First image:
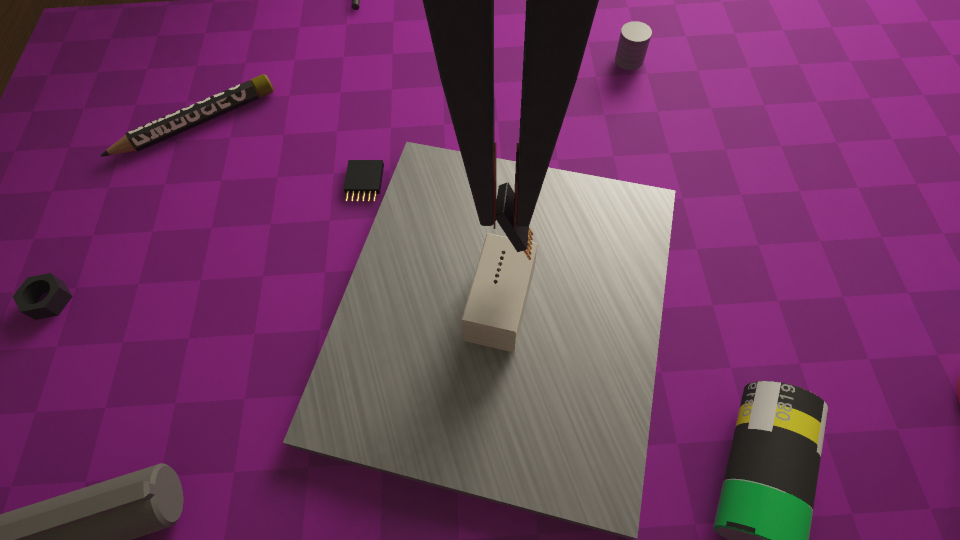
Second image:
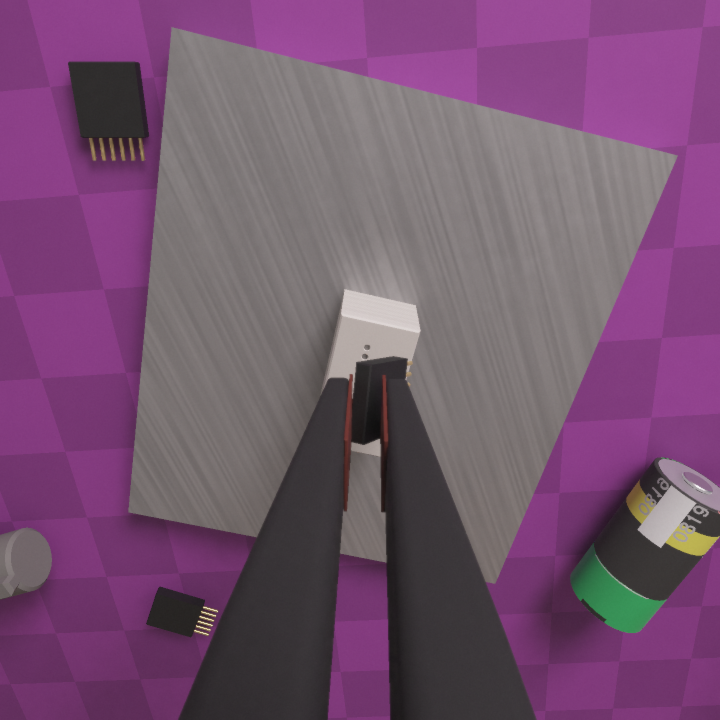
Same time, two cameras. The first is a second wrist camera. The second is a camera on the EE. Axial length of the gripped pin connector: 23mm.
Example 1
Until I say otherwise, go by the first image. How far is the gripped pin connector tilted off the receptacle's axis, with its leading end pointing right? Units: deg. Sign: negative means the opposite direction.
29
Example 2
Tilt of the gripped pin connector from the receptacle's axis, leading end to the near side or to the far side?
Near side
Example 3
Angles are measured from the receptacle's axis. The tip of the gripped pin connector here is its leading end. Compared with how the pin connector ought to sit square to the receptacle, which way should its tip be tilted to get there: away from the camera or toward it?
Away from the camera
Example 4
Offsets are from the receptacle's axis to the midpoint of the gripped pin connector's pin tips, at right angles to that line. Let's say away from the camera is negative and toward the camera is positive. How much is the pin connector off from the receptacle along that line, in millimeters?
-1.8 mm
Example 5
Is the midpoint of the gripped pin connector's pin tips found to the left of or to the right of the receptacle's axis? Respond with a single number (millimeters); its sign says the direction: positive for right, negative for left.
10.9
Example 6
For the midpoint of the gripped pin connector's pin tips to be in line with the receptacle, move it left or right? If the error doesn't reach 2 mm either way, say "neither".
Left
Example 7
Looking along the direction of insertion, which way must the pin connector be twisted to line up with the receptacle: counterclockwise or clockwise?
clockwise
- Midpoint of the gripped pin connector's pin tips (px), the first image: (531, 246)
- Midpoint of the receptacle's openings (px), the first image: (499, 266)
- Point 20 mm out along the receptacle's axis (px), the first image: (499, 238)
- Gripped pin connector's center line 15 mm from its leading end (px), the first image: (511, 215)
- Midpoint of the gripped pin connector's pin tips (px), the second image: (407, 390)
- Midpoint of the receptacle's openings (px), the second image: (361, 370)
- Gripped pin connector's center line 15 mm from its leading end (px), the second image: (377, 398)
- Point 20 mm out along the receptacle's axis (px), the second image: (359, 409)
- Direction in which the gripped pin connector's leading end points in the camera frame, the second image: [0.49, -0.07, 0.87]
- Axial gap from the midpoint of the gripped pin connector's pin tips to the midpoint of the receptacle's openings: 12.8 mm
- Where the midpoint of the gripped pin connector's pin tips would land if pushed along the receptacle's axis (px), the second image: (405, 366)
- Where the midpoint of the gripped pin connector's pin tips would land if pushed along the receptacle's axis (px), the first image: (529, 264)
